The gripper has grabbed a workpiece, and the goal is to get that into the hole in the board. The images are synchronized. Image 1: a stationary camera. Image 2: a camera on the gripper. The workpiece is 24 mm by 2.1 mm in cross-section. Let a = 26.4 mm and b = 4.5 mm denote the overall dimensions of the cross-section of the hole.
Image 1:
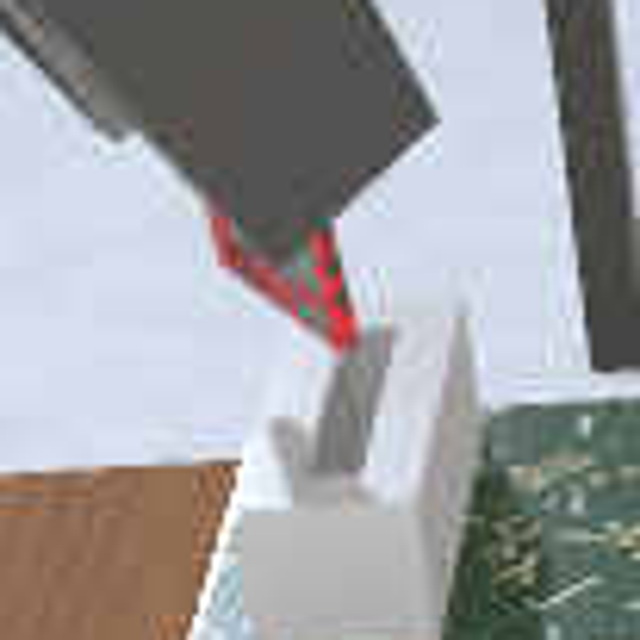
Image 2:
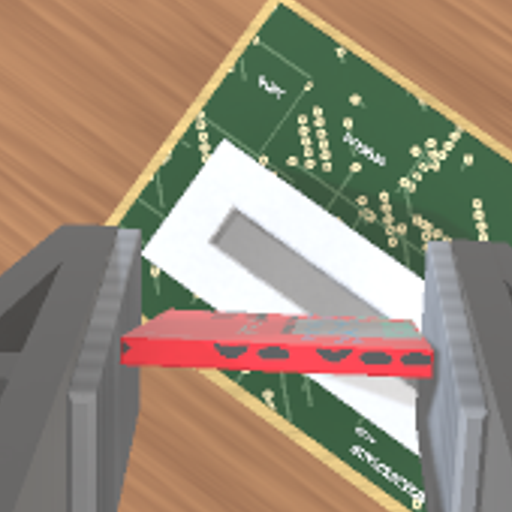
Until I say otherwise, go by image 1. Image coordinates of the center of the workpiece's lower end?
[289, 304]
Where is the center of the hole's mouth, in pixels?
[352, 398]
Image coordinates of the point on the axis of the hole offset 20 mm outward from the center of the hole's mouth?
[318, 180]
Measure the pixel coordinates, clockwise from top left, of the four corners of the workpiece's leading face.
[220, 266], [242, 257], [362, 345], [339, 354]
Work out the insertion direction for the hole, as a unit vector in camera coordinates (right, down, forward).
[0.11, 0.84, 0.54]
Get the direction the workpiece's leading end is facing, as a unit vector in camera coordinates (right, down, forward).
[0.19, 0.83, 0.52]
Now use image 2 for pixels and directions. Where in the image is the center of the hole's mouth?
[324, 297]
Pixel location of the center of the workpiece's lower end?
[290, 324]
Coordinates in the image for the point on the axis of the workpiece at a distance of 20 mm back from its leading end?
[282, 343]
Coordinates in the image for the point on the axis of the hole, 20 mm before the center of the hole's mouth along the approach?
[331, 296]
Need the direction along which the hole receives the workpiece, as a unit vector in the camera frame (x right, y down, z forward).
[-0.02, 0.20, 0.98]
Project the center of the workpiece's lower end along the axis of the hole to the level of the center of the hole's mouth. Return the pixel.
[289, 323]
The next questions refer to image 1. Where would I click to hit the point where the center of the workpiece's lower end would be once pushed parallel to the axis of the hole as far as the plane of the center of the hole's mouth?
[303, 393]
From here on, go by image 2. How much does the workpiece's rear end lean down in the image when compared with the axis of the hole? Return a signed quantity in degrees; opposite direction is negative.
4
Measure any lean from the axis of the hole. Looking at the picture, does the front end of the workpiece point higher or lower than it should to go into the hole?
higher
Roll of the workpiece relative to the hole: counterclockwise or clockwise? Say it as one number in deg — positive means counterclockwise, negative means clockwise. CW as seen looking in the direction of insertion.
33
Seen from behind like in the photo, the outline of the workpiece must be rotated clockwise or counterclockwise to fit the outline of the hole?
clockwise
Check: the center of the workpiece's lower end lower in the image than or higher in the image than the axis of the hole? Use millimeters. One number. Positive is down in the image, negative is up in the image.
3
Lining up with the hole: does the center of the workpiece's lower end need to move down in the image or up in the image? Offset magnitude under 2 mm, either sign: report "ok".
up
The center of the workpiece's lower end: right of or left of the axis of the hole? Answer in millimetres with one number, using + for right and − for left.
-4
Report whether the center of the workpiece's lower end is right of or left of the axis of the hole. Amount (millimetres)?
4 mm left
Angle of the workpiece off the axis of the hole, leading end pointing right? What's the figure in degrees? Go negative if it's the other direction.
3
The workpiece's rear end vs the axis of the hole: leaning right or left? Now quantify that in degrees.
3° left
